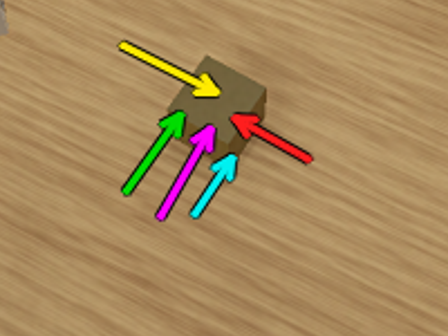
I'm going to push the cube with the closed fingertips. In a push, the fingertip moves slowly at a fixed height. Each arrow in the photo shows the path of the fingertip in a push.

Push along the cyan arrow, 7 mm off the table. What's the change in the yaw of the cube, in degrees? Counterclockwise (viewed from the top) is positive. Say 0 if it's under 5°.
30
